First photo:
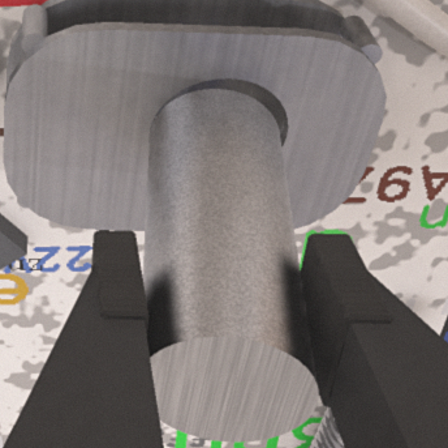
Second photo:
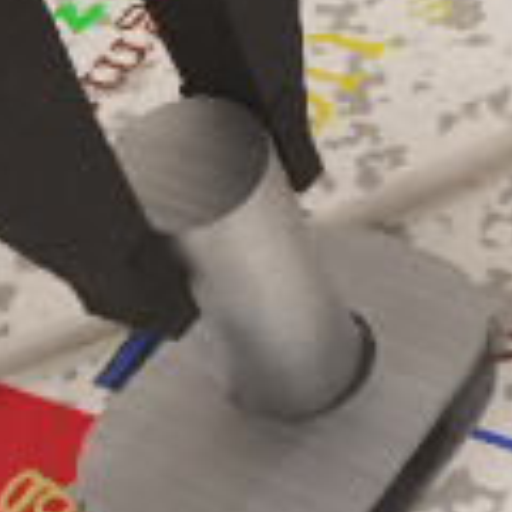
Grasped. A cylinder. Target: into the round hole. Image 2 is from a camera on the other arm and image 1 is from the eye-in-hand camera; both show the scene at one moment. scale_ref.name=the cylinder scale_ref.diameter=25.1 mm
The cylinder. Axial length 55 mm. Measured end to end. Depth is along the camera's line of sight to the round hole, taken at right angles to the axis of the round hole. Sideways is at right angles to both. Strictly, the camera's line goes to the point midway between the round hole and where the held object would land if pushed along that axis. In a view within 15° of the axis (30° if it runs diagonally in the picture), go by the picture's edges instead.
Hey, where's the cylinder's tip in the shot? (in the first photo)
(213, 139)

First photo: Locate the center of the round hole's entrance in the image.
(218, 134)

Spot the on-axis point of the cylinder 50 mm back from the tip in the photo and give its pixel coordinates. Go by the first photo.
(224, 359)

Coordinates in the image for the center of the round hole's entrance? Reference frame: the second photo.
(297, 359)

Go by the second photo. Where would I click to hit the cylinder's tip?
(289, 357)

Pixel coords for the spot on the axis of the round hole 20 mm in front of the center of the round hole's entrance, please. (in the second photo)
(271, 284)

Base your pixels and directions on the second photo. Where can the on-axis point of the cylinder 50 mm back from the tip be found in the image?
(197, 185)

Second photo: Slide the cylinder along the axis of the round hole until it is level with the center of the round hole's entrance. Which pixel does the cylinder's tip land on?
(292, 363)

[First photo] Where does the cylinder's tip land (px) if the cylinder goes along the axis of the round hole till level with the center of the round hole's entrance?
(212, 133)

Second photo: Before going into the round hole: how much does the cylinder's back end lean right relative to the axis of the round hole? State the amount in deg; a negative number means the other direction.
-5.3

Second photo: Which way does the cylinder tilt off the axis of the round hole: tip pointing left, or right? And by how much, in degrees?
right, 5.3°

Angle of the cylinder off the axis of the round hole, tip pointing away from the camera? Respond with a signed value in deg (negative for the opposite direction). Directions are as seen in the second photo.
6.0

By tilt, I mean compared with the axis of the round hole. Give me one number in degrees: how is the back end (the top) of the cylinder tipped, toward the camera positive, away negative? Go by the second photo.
+6.0°

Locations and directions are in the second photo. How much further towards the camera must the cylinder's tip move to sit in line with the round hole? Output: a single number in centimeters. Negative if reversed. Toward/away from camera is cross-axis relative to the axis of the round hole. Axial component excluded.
-0.07

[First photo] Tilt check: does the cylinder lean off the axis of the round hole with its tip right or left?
right
